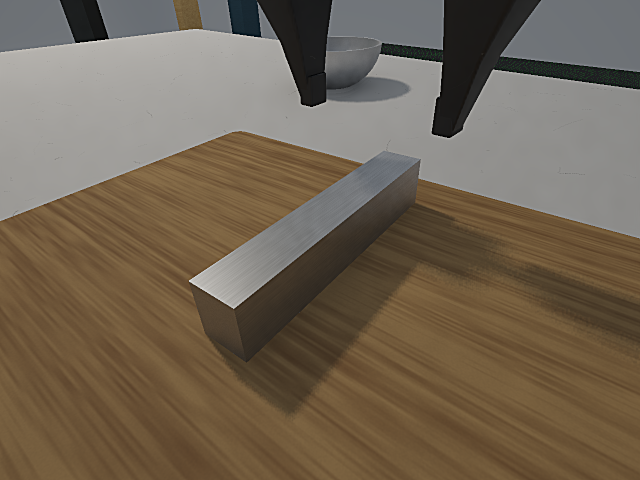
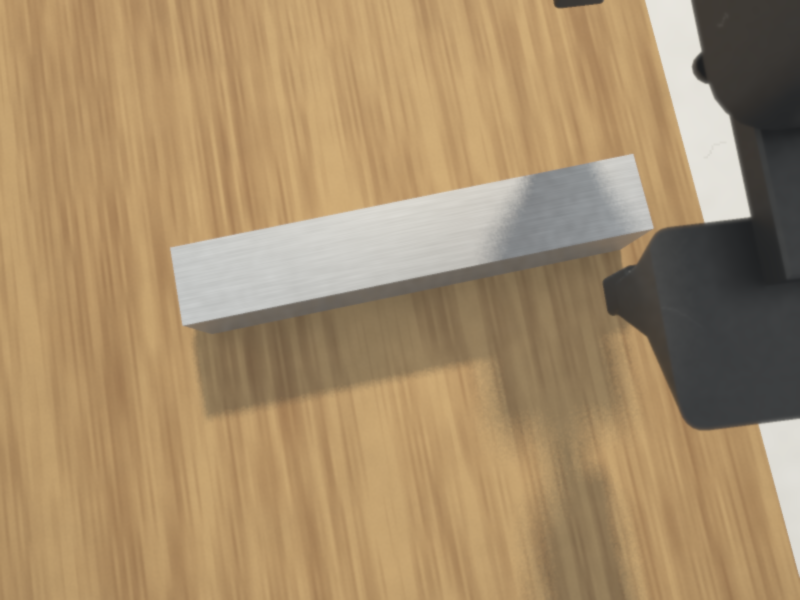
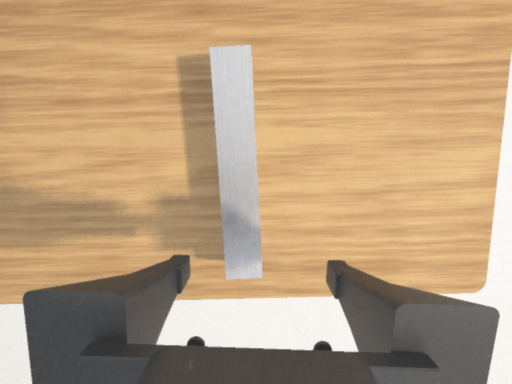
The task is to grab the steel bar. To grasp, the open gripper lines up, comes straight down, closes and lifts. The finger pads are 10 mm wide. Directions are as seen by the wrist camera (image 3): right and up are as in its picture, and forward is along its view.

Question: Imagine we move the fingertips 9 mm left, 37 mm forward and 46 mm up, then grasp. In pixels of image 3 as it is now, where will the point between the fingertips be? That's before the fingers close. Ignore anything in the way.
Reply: (244, 183)

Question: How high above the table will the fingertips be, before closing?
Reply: 9 mm

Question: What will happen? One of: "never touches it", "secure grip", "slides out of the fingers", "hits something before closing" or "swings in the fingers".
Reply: secure grip
